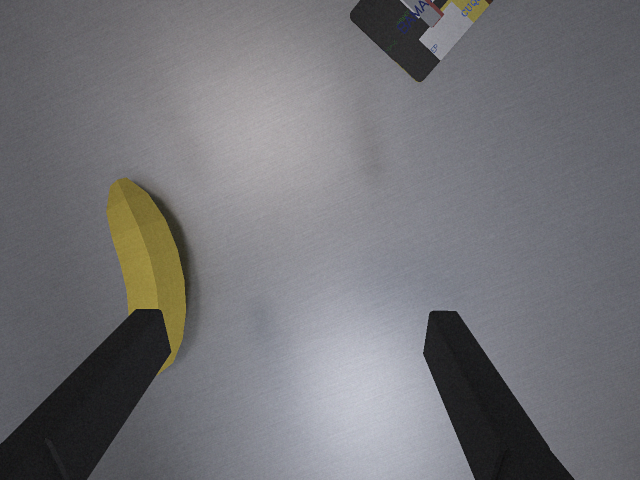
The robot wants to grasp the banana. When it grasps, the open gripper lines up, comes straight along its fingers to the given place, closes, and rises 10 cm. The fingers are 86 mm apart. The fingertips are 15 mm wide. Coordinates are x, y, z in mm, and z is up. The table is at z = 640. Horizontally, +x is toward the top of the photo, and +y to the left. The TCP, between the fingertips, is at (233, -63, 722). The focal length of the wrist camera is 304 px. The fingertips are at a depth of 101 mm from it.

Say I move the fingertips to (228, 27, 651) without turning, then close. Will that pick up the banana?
Yes.
